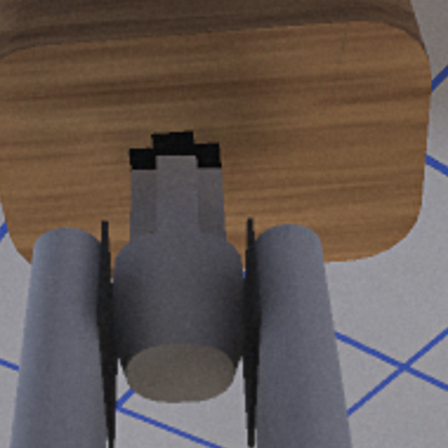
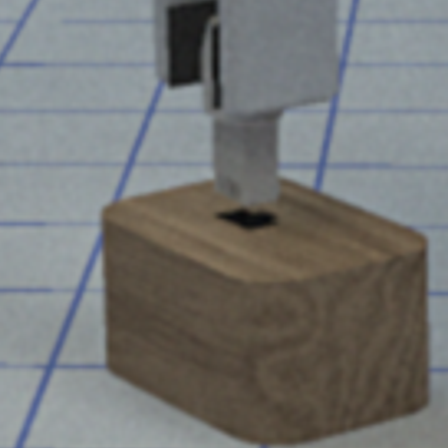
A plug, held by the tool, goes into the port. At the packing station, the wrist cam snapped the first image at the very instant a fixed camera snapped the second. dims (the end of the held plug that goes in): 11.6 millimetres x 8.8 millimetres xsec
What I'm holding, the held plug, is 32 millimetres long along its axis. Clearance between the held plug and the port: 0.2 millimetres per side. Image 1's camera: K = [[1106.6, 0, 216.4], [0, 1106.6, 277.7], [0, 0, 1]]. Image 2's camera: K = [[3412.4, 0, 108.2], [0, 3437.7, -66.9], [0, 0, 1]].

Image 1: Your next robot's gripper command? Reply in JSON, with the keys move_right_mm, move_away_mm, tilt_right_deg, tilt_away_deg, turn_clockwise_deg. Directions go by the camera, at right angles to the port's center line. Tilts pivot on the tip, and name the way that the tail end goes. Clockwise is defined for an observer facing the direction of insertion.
{"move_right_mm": -0.1, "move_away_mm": 0.0, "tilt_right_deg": 0, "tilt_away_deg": 0, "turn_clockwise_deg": -4}
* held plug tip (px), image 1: (177, 187)
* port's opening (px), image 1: (176, 166)
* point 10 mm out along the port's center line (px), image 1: (176, 216)
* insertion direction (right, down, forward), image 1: [-0.04, -0.70, 0.71]
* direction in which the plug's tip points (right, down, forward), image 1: [-0.04, -0.70, 0.71]
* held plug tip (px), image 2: (245, 195)
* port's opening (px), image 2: (246, 219)
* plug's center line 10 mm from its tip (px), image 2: (244, 141)
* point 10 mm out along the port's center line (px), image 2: (244, 165)
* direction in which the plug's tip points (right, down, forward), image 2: [0.03, 0.97, 0.22]
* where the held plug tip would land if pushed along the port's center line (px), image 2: (246, 219)
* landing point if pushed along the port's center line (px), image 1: (176, 166)
